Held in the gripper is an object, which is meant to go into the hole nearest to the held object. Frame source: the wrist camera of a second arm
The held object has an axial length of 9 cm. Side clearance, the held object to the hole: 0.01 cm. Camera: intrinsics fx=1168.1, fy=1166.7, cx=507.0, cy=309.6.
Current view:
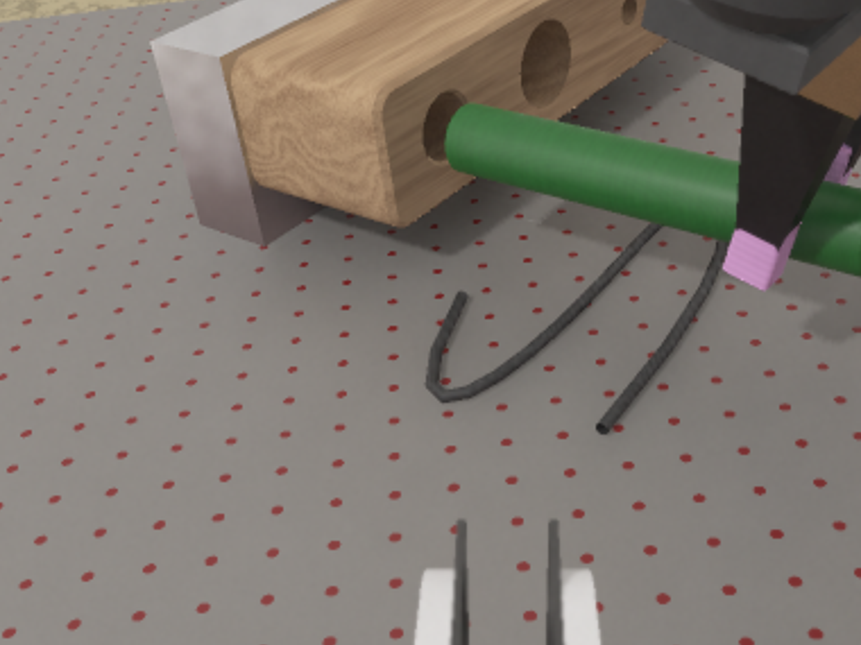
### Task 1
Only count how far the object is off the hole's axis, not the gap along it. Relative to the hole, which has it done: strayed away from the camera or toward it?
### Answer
toward
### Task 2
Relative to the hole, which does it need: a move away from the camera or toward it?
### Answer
away
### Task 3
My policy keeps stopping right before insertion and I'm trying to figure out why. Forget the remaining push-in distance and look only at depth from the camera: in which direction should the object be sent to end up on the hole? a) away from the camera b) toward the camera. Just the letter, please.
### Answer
a
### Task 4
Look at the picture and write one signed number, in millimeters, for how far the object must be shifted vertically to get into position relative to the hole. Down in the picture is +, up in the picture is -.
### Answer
-1 mm
